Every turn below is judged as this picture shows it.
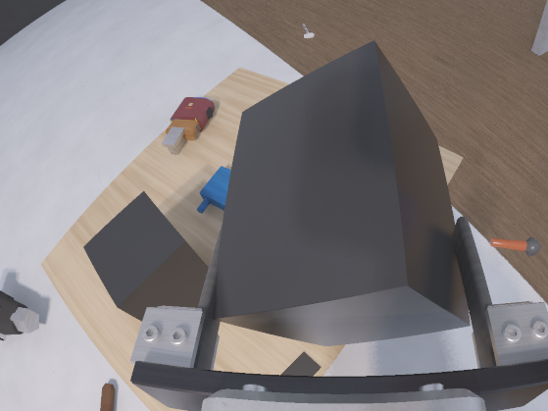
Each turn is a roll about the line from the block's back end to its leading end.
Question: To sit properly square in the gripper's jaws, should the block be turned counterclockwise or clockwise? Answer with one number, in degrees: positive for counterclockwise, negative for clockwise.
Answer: -30.2
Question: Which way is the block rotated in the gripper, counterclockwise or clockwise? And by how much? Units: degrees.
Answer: Counterclockwise, 30.2°
